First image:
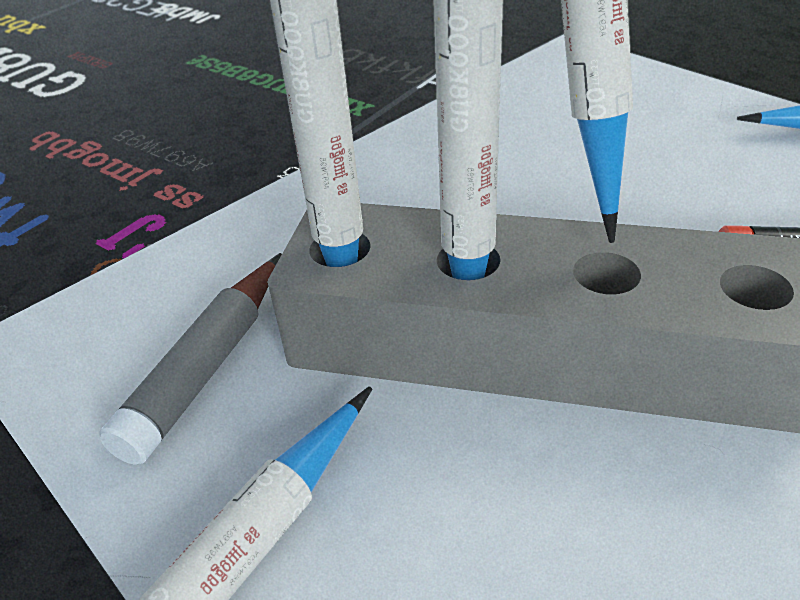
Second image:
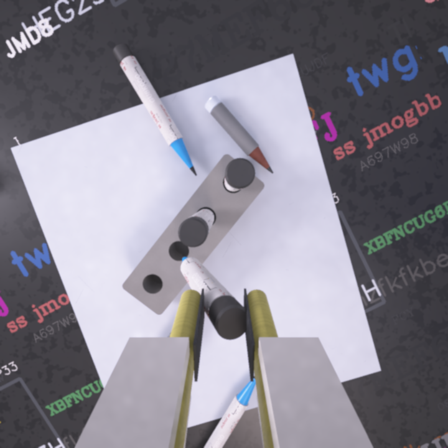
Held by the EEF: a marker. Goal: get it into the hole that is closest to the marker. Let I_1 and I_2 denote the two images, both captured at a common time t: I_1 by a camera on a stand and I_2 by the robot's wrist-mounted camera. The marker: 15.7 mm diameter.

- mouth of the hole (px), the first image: (606, 272)
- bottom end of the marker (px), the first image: (611, 241)
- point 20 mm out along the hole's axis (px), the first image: (616, 215)
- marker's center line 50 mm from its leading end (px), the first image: (598, 63)
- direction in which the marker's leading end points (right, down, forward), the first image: [0.19, 0.88, 0.43]
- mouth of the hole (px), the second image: (178, 251)
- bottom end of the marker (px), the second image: (183, 257)
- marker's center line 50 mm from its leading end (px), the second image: (194, 271)
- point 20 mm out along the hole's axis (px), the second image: (175, 255)
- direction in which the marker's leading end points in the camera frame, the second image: [-0.30, -0.09, 0.95]
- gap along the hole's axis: 6.2 mm
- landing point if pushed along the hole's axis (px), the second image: (184, 255)
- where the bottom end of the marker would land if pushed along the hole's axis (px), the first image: (609, 258)
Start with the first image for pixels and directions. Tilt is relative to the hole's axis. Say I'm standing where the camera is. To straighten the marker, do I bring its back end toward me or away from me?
Toward
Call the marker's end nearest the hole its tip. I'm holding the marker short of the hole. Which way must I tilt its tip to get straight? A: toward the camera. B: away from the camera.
B
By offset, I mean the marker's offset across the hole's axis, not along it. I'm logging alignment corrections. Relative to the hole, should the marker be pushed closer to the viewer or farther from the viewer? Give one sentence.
It should be pushed closer to the viewer.
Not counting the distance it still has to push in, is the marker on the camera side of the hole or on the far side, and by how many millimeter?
On the far side, 6.6 mm.
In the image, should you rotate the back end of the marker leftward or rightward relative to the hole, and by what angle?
Rightward, 12°
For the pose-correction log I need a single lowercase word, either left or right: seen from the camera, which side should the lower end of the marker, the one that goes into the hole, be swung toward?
left
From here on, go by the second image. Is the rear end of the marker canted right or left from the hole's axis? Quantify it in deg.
right, 17°
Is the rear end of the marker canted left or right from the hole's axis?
right
